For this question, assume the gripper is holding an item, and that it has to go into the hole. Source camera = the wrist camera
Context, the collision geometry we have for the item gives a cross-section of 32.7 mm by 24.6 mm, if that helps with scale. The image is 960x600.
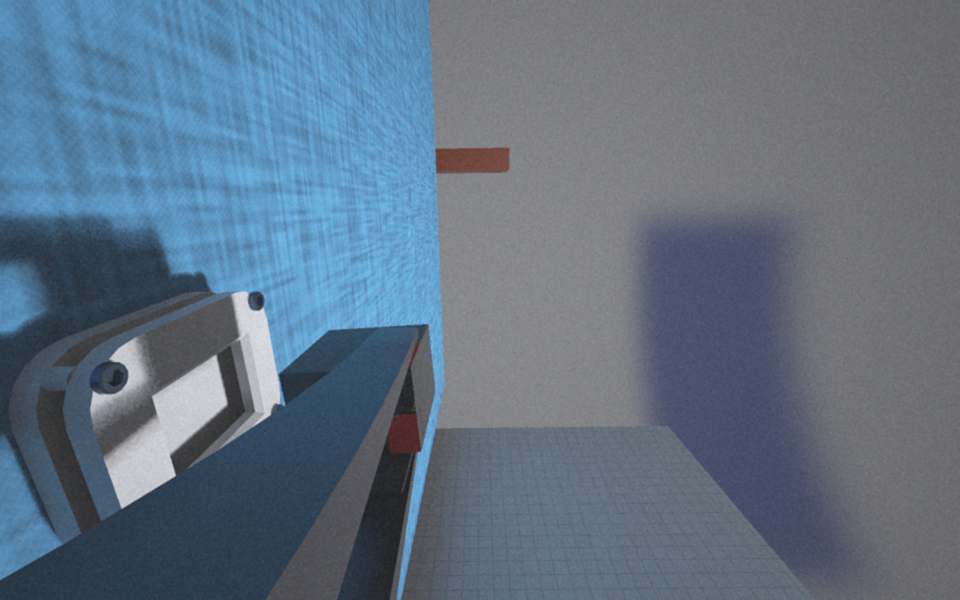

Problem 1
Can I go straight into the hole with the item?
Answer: Not yet. Tilt the item's back end 3 degrees toward the bottom of the picture, pivoting on its leading end. Shift the item 5.0 mm toward the bottom of the picture and 2.3 mm to the far side. Then push it straight in.

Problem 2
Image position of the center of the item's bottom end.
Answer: [314, 387]

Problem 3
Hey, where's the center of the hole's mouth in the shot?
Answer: [219, 405]

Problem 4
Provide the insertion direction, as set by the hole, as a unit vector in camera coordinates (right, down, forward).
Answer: [-1.00, 0.01, 0.00]

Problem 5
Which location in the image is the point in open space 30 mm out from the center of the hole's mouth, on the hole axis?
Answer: [319, 404]

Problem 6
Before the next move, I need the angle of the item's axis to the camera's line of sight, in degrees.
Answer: 65 degrees

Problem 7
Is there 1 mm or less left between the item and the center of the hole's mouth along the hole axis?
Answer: no

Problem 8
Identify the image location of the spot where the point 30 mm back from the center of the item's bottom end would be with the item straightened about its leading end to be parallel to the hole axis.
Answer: [415, 386]

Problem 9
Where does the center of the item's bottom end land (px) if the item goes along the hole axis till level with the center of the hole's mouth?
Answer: [217, 388]
